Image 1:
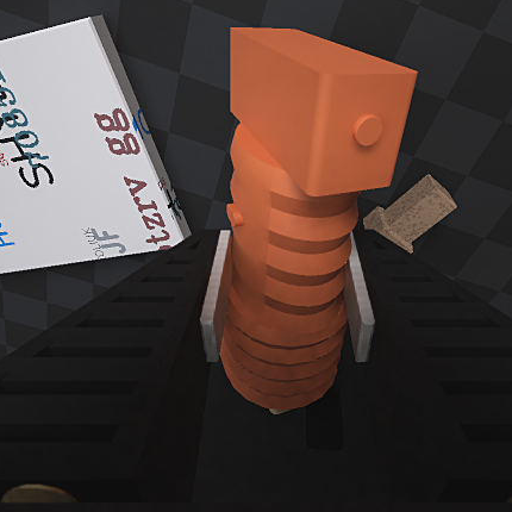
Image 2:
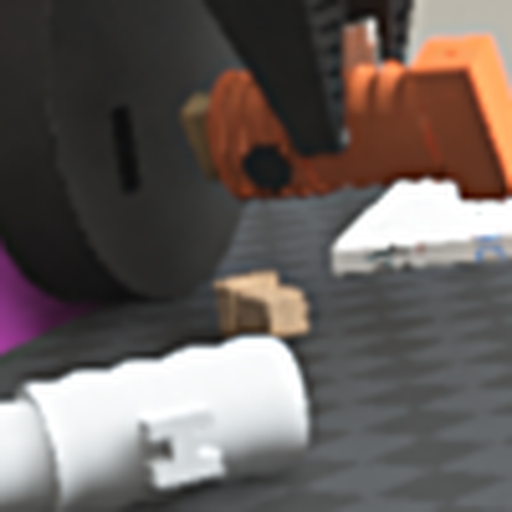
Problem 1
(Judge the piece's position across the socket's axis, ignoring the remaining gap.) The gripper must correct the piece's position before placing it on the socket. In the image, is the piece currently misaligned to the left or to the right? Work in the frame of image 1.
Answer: To the left

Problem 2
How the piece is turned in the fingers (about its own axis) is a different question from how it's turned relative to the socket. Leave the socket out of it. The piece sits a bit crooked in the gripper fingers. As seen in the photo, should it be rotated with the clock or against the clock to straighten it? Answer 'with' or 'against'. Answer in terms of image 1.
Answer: with

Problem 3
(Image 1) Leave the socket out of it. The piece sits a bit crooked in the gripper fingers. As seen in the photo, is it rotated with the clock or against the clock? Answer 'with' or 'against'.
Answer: against

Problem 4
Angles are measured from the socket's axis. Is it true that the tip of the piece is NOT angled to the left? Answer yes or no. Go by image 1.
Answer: no

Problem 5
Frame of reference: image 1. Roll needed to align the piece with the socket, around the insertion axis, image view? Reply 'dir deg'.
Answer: cw 26

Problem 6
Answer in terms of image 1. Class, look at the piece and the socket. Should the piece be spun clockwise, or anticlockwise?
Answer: clockwise

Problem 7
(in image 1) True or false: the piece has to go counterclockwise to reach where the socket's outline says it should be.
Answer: False.
